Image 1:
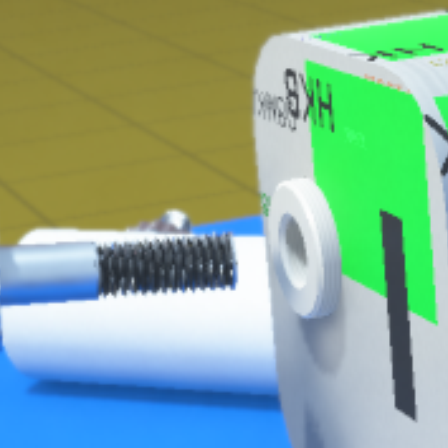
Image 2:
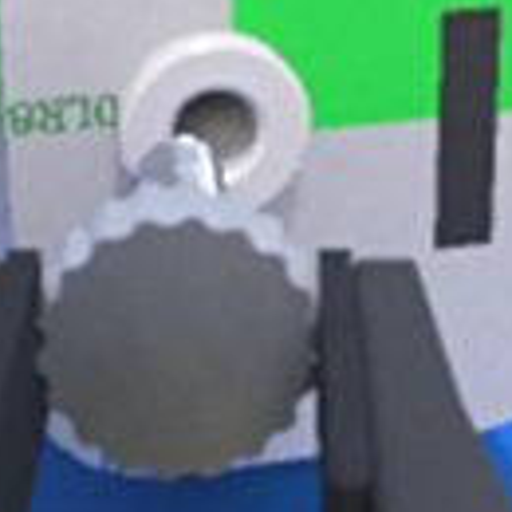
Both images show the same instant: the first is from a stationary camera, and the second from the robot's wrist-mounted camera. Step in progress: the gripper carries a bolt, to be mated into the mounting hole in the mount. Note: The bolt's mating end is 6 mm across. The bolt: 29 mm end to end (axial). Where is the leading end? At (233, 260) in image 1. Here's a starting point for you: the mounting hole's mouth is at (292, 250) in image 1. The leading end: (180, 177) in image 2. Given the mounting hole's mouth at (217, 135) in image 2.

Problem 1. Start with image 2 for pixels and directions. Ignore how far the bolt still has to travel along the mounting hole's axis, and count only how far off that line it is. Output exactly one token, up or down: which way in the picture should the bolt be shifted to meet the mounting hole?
up
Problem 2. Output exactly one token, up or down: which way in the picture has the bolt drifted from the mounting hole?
down
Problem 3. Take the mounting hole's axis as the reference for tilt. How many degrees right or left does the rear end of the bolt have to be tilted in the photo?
12° right.
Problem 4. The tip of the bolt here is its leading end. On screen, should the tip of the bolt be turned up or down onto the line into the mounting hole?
up
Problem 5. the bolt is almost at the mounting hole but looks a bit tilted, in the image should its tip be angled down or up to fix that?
its tip should be angled up.
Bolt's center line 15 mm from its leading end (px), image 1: (80, 271)
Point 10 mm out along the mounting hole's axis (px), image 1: (195, 268)
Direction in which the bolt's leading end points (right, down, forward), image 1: [0.99, -0.07, 0.15]
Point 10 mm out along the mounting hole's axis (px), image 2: (253, 186)
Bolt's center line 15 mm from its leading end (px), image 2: (180, 256)
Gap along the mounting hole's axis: 5 mm
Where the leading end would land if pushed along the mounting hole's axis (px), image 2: (165, 152)
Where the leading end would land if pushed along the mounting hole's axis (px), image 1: (279, 252)
